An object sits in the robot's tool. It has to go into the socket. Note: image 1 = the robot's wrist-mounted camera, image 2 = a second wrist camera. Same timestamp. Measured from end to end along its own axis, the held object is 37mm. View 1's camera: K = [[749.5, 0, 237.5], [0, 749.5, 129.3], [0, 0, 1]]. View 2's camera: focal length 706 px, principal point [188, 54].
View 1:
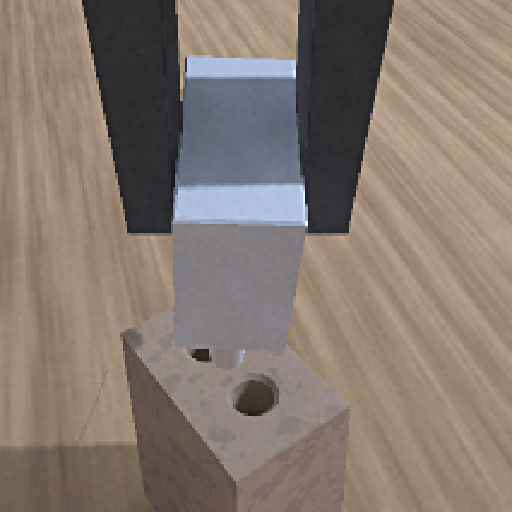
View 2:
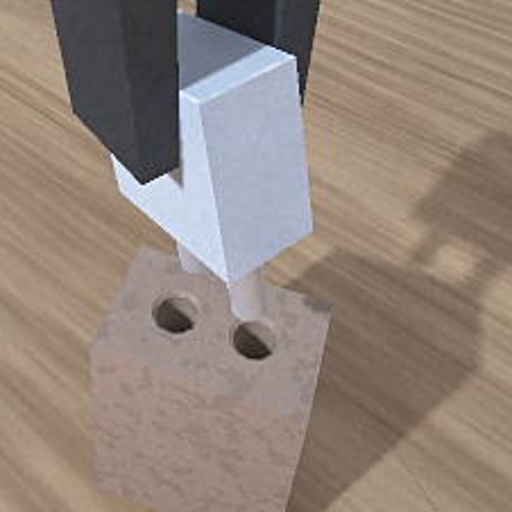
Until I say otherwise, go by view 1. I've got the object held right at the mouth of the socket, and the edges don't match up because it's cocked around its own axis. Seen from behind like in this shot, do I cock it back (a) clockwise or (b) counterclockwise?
b

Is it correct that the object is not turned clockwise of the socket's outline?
No

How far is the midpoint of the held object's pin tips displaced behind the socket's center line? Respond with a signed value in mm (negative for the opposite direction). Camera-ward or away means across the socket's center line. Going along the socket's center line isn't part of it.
0.7

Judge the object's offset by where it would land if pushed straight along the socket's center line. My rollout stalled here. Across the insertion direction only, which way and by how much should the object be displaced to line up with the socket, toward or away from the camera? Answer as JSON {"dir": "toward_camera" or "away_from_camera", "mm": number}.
{"dir": "toward_camera", "mm": 0.7}

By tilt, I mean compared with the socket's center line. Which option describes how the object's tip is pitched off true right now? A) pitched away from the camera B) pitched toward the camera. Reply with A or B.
A

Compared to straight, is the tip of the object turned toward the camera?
No

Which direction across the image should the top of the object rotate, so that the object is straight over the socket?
Left

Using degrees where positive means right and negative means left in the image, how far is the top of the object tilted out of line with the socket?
4°
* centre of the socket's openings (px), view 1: [228, 367]
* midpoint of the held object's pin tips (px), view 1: [227, 314]
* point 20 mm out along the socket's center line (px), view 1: [223, 264]
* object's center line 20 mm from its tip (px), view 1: [233, 228]
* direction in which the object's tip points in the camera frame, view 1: [-0.05, 0.71, 0.70]
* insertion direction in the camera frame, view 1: [0.03, 0.86, 0.52]
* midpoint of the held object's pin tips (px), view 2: [222, 283]
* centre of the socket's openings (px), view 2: [215, 323]
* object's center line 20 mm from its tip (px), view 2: [201, 165]
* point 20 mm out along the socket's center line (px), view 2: [225, 231]
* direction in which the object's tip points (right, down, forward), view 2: [0.15, 0.89, 0.43]
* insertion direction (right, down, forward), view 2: [-0.04, 0.83, 0.56]
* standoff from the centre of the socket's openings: 10.1 mm
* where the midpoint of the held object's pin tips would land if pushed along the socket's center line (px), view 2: [217, 327]
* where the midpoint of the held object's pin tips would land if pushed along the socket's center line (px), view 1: [229, 364]

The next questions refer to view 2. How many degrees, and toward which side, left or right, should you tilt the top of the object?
12 degrees, right
